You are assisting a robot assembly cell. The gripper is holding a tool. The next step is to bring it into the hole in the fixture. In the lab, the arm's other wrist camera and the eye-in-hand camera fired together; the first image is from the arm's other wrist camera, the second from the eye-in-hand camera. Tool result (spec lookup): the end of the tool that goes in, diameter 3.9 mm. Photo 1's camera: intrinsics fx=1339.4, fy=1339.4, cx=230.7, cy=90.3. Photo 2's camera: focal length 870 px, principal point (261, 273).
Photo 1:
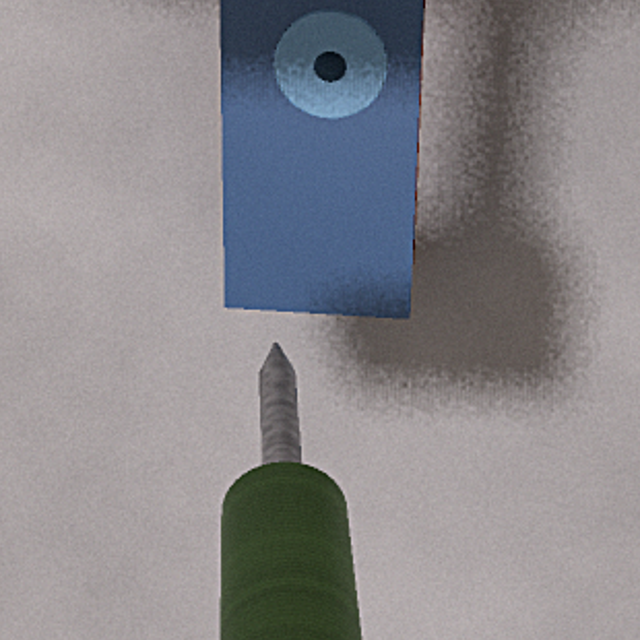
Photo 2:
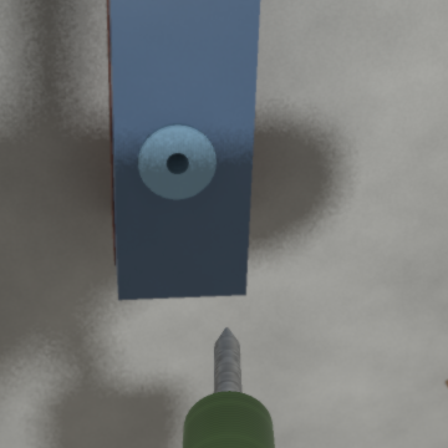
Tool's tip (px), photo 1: (275, 344)
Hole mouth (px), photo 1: (330, 66)
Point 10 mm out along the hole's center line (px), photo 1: (325, 88)
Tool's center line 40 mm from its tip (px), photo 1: (289, 621)
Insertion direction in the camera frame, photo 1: [0.14, -0.36, 0.92]
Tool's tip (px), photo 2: (227, 328)
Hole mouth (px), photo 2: (177, 163)
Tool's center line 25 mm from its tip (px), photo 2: (228, 420)
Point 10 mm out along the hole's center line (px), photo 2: (181, 178)
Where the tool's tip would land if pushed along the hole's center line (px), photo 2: (177, 155)
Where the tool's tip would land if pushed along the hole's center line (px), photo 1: (329, 78)
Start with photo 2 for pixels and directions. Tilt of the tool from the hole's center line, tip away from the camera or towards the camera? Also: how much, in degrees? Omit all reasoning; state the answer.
Away, 3.8 degrees
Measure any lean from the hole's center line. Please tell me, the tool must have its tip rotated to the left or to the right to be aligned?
To the left.
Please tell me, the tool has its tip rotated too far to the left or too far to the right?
Too far to the right.
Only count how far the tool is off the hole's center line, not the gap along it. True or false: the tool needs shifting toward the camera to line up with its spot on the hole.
False
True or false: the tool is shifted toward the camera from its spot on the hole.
True
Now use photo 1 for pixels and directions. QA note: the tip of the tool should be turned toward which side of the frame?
Right
